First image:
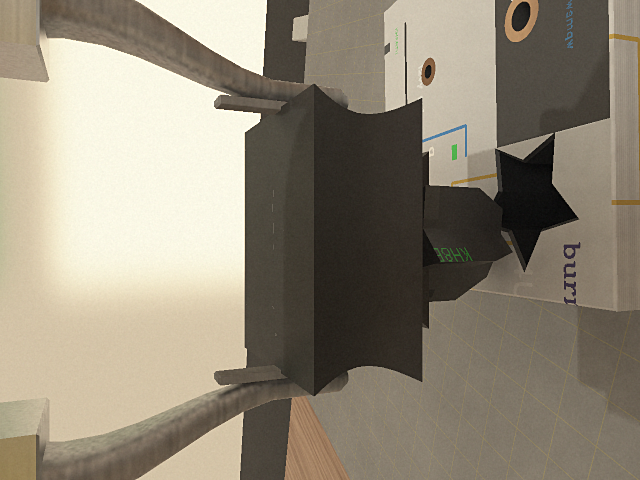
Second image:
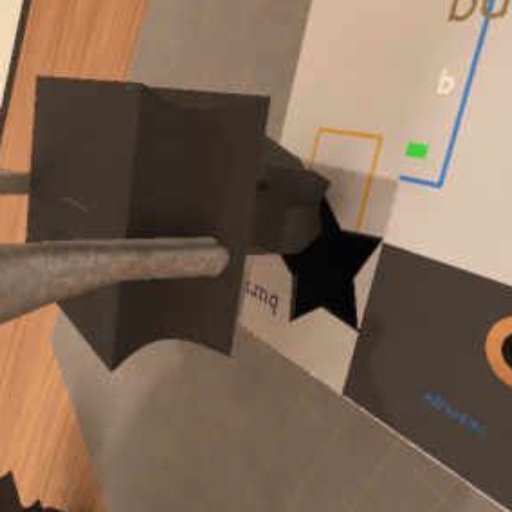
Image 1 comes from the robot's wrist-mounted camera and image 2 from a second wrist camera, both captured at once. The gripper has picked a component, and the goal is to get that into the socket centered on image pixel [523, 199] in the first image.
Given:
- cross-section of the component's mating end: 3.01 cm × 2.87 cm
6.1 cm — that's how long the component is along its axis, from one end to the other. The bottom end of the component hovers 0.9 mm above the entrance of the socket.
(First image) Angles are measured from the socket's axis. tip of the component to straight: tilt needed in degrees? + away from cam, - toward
-5°

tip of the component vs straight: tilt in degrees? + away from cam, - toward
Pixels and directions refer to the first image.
+5°

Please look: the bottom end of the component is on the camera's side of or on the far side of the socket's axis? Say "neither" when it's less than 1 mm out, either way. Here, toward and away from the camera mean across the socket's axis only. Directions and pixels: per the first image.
Far side

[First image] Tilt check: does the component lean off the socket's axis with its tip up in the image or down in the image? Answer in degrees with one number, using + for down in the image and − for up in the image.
1

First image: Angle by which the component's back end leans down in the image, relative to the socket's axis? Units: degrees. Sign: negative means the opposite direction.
-1

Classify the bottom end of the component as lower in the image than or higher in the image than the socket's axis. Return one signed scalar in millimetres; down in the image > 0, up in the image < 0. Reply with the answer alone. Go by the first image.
10.4

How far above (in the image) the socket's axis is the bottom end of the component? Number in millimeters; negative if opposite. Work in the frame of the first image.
-10.4
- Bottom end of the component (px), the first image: (486, 239)
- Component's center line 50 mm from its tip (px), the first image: (317, 239)
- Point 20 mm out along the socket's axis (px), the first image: (453, 198)
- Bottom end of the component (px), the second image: (302, 199)
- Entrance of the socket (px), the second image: (321, 264)
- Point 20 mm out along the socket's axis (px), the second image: (252, 260)
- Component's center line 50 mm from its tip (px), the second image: (116, 197)
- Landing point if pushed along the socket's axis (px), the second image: (305, 200)
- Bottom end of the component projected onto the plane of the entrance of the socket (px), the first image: (489, 239)

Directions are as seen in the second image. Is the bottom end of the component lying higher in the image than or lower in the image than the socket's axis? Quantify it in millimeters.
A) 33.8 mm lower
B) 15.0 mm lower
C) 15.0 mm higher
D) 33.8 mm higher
C

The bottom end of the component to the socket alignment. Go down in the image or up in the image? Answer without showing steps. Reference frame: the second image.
Down

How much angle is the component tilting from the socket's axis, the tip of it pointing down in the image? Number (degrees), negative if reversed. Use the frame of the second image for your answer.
-5
